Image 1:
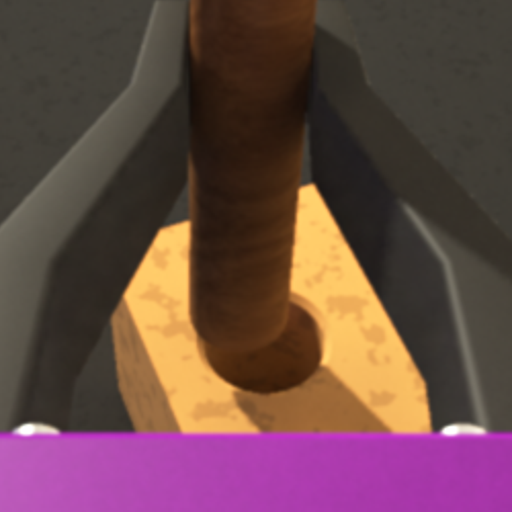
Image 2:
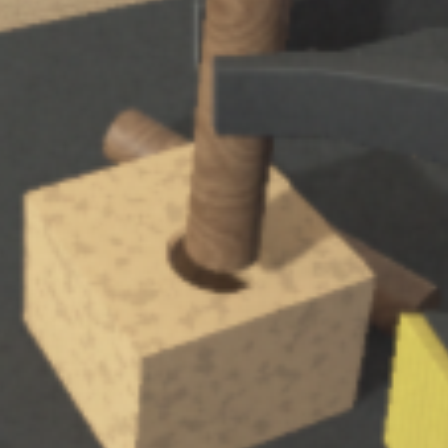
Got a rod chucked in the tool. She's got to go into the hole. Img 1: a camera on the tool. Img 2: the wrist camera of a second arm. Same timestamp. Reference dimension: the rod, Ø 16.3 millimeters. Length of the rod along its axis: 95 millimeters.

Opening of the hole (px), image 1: [264, 338]
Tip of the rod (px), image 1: [238, 311]
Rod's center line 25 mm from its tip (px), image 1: [243, 204]
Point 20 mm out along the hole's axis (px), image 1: [265, 257]
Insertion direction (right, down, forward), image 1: [0.00, 0.76, 0.64]
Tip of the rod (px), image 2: [222, 246]
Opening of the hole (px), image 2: [216, 256]
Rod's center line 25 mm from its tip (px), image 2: [231, 156]
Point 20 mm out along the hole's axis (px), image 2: [223, 188]
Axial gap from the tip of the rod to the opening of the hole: 7.0 mm
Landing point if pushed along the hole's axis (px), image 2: [219, 270]
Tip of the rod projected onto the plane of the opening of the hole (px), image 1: [238, 338]

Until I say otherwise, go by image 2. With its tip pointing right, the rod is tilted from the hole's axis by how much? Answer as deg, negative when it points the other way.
0

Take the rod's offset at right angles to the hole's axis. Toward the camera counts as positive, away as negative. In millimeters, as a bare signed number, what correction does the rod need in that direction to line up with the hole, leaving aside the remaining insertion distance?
-4.2

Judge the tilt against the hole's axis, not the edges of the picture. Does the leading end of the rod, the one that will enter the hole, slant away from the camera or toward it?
toward

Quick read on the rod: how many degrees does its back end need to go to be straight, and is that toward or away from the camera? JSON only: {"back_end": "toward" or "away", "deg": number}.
{"back_end": "toward", "deg": 2}

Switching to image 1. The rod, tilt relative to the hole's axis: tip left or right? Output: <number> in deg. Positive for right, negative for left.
-2

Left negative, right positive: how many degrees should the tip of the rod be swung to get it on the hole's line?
2°
